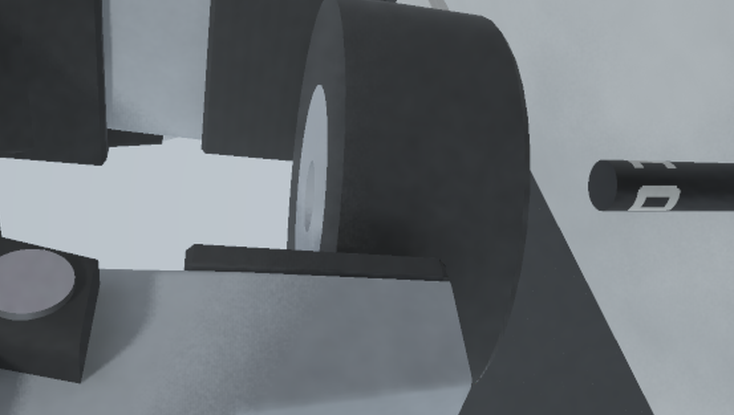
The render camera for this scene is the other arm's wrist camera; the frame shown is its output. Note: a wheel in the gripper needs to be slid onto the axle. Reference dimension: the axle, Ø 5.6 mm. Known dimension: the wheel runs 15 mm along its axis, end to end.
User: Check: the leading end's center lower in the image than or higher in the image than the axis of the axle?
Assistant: lower
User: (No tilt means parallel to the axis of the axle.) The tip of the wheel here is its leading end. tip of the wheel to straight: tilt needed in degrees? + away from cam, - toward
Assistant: +5°
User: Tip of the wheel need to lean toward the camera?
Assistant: No
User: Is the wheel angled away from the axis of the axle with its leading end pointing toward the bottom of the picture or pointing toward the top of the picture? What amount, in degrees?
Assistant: down, 4°
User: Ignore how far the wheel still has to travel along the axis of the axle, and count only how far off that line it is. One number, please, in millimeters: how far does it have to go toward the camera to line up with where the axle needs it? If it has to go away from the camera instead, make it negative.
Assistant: -1.7 mm
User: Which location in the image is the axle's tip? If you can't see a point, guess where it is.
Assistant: (602, 185)
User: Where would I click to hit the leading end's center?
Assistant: (459, 208)
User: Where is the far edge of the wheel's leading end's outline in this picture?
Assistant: (412, 206)
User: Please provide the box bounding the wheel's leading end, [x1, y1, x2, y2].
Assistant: [410, 18, 534, 399]
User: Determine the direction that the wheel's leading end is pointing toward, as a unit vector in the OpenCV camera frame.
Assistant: [0.96, 0.07, 0.27]
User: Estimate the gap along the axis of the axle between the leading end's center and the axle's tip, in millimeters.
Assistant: 17.6 mm
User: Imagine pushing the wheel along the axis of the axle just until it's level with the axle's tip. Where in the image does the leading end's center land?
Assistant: (610, 208)
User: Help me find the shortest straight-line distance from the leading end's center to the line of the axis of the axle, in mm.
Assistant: 3.0 mm
